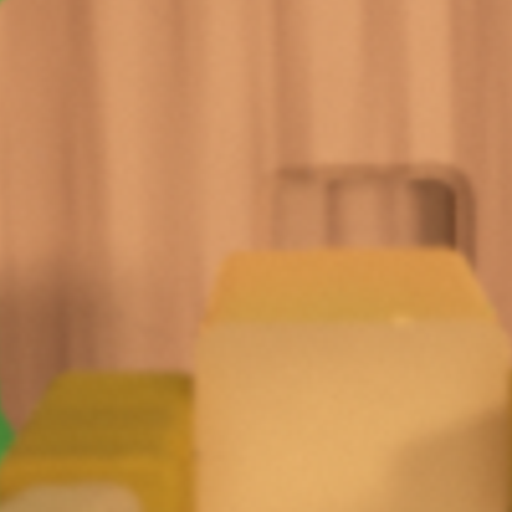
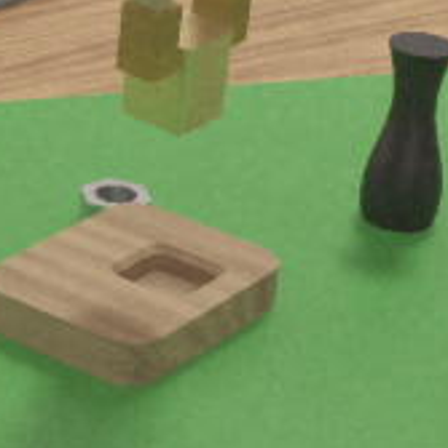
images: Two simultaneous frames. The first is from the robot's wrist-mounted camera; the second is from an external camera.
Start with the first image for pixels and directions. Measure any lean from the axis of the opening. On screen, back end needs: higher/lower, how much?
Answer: Higher, 3°
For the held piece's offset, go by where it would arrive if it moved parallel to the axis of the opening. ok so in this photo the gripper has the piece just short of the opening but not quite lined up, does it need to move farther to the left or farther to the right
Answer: farther to the right
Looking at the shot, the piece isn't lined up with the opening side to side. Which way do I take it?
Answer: Right
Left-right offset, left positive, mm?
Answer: 5.2 mm
